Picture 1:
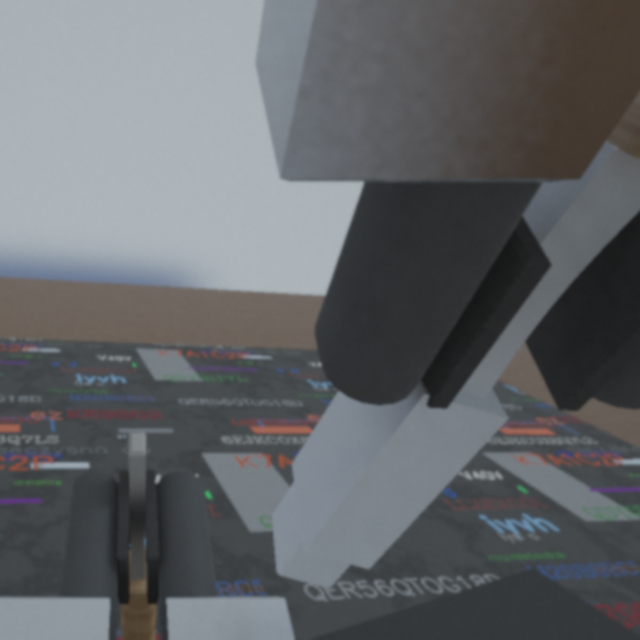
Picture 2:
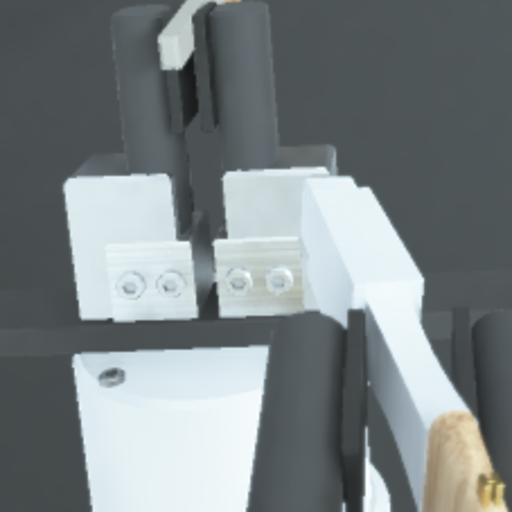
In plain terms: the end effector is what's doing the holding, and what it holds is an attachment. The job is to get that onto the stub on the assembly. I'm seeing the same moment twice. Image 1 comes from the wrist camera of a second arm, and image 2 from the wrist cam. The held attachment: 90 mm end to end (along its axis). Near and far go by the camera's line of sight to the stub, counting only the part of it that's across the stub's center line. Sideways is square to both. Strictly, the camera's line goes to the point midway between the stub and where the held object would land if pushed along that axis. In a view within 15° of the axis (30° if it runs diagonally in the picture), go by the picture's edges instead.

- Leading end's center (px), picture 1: x=299, y=550
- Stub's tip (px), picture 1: x=137, y=441
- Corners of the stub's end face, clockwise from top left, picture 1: x=129, y=431, x=144, y=431, x=145, y=452, x=129, y=452
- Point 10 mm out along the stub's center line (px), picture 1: x=136, y=407
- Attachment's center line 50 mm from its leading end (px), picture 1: x=480, y=312
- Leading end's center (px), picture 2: x=326, y=206
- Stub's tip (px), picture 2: x=168, y=54
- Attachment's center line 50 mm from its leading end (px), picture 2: x=399, y=363
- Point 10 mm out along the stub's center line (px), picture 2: x=155, y=73
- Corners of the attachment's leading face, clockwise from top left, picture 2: x=303, y=178, x=352, y=175, x=348, y=233, x=300, y=236
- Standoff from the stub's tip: 5.9 mm
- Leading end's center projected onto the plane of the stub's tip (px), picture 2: x=328, y=191
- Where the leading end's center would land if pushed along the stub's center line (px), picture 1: x=294, y=569
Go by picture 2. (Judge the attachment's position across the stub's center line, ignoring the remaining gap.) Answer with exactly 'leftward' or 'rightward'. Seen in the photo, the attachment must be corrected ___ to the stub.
leftward
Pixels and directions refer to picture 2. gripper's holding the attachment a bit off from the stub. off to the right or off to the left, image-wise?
to the right
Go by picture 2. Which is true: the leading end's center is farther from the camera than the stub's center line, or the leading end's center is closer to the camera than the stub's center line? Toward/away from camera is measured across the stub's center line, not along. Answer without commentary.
Farther
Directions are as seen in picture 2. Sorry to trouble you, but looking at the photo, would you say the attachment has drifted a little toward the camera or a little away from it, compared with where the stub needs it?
away
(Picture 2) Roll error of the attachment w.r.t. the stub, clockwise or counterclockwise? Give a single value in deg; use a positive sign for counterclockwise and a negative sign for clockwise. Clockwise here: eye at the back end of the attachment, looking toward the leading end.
-7
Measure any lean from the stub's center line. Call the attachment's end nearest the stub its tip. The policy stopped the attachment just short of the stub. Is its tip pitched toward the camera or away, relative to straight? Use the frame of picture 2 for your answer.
Its tip is pitched away from the camera.
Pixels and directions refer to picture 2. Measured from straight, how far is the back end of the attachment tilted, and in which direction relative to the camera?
7°, toward the camera
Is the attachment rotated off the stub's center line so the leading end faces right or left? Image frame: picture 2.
Left
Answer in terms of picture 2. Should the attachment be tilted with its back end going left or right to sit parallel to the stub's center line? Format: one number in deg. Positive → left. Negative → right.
14
